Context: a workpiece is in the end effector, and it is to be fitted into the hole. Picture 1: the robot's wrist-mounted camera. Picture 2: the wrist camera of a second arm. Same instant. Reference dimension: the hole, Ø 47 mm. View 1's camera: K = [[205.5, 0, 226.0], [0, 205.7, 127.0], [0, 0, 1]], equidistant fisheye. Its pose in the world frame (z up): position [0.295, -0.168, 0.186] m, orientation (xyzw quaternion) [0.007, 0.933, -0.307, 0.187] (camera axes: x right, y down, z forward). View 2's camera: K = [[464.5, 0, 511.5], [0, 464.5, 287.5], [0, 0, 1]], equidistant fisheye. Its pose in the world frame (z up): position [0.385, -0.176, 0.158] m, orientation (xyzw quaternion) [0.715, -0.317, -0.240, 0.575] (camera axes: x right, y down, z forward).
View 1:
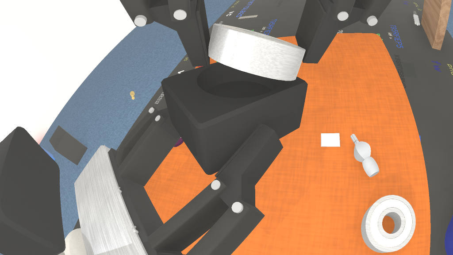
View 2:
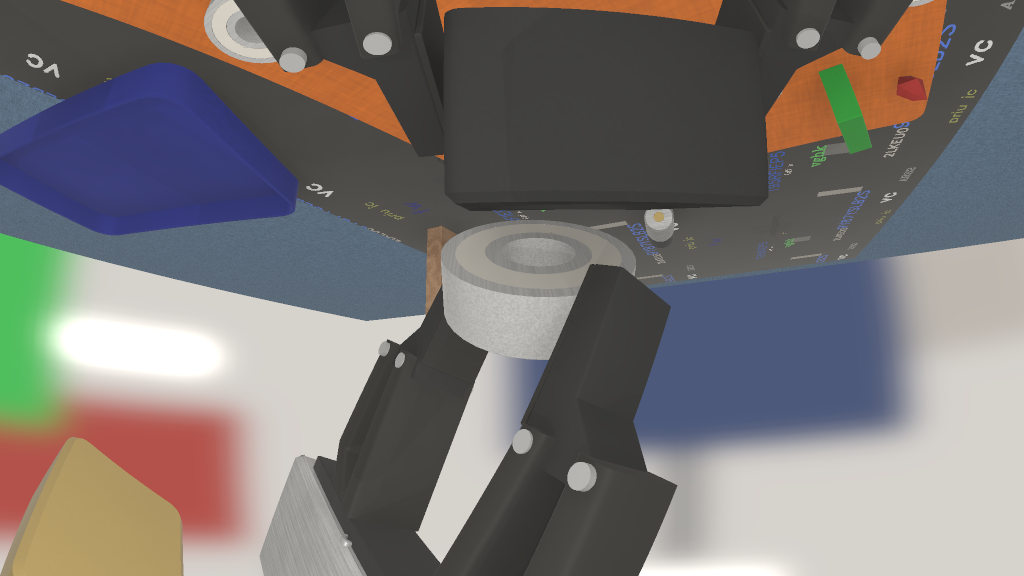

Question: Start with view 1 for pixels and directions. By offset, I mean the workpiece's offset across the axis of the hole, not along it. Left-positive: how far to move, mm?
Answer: 7.3 mm
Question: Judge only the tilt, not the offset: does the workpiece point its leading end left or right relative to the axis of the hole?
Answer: left
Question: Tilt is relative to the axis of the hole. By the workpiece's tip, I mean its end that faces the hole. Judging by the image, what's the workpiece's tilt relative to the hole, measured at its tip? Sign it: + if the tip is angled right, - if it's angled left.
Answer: -16°
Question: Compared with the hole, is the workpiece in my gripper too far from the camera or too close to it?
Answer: It's too close to the camera.
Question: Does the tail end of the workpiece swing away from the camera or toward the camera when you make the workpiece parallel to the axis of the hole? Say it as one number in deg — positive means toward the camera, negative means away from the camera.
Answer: 11
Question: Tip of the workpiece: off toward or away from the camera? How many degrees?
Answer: Toward, 11°
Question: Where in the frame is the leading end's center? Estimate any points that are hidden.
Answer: (252, 63)
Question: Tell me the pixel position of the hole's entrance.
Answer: (238, 75)
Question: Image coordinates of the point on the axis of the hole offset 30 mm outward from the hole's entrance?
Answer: (236, 22)
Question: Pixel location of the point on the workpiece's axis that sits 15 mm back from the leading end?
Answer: (260, 34)
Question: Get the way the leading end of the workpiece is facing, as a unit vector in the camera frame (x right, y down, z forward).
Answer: [-0.23, 0.84, 0.50]
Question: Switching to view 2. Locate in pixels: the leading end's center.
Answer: (538, 251)
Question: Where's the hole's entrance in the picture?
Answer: (578, 207)
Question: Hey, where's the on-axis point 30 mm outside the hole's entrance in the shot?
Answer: (578, 332)
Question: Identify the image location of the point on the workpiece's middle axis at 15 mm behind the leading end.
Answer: (536, 306)
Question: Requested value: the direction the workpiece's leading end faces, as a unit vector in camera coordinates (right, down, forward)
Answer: [0.01, -0.89, -0.45]
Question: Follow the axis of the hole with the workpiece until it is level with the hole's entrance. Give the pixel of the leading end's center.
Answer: (537, 207)
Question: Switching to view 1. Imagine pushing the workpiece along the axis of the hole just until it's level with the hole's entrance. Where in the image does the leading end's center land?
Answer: (252, 80)
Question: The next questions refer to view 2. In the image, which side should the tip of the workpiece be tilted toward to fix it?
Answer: Left
